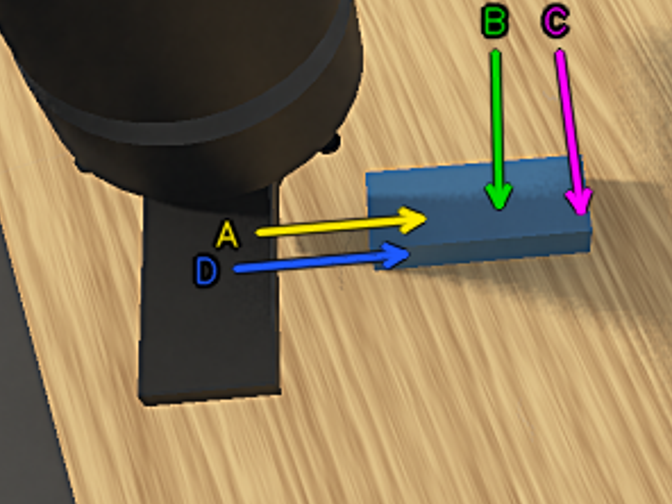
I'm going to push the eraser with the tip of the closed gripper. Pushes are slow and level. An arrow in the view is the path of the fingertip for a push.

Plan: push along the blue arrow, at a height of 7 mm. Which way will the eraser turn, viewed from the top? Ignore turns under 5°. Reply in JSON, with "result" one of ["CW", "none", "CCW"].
{"result": "CCW"}
